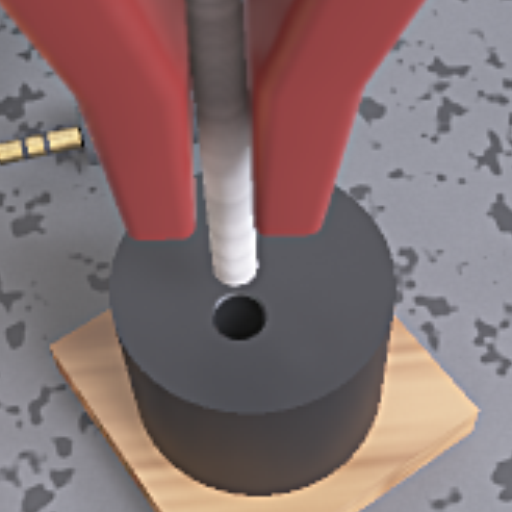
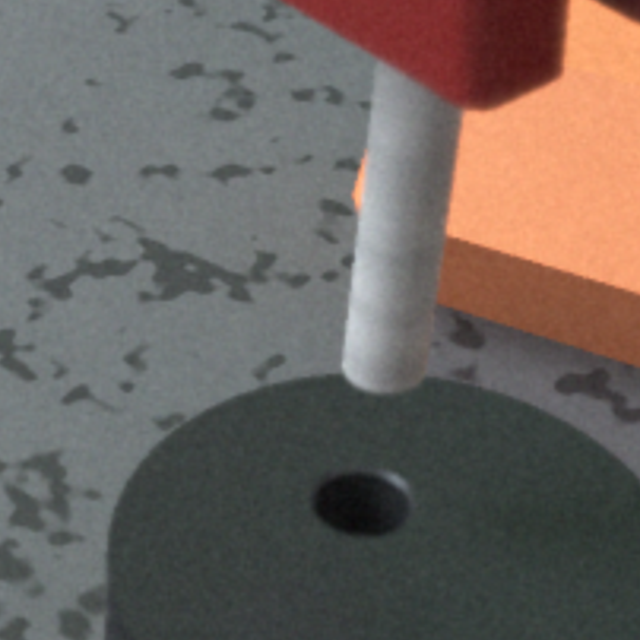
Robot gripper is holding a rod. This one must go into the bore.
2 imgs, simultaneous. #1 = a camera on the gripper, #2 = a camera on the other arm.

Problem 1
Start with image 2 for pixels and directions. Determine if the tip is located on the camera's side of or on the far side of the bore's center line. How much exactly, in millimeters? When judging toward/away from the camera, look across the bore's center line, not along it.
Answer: camera's side, 0.3 mm
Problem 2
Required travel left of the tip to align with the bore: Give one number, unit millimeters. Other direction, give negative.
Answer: +0.2
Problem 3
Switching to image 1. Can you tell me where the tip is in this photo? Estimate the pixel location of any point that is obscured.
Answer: x=235, y=266
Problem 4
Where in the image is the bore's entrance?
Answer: x=239, y=316
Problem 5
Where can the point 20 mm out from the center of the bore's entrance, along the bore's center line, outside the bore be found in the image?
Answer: x=231, y=221
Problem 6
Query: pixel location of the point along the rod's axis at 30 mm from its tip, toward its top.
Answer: x=220, y=88
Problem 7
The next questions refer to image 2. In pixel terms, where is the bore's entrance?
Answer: x=362, y=501
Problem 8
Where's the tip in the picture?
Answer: x=384, y=366
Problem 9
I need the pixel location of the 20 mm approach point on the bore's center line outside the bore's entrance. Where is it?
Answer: x=397, y=227
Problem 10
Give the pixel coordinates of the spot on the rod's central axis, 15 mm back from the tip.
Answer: x=413, y=142
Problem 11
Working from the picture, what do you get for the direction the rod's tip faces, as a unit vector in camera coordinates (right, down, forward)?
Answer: [0.03, 0.68, 0.73]
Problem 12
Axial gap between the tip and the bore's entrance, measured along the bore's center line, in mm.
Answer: 10.6 mm
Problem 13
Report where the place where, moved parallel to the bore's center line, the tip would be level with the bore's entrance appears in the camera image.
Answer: x=366, y=504
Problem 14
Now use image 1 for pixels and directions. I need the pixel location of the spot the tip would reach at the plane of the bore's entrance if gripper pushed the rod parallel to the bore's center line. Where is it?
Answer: x=239, y=313
